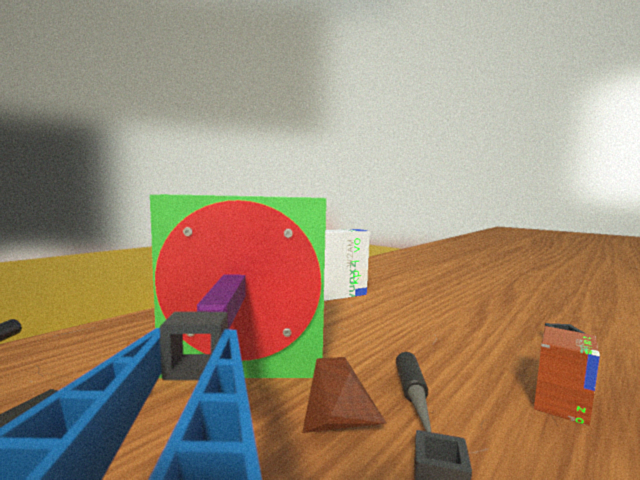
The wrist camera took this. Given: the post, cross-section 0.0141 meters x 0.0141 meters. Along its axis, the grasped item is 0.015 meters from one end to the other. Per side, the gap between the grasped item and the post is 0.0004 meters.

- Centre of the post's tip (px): (211, 320)
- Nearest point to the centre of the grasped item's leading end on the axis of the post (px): (200, 337)

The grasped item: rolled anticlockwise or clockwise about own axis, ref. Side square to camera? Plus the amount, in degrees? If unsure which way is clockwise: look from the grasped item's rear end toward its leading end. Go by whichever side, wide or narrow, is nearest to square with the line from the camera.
Anticlockwise, 33 degrees
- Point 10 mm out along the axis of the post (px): (206, 328)
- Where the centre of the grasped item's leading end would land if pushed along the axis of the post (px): (212, 320)

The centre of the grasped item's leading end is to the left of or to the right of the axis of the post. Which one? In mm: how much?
Right, 0.3 mm

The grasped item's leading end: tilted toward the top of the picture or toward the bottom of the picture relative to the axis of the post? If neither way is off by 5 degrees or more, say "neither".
neither
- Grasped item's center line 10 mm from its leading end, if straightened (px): (194, 347)

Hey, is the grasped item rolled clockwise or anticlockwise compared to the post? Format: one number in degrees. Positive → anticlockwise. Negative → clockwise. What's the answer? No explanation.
0

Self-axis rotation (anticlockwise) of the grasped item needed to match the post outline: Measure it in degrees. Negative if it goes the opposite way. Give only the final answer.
0
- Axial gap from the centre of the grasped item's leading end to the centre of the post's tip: 20.0 mm
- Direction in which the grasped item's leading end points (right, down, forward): [-0.05, -0.15, 0.99]
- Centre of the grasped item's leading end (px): (201, 337)
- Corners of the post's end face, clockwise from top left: (200, 309), (222, 309), (222, 330), (200, 330)
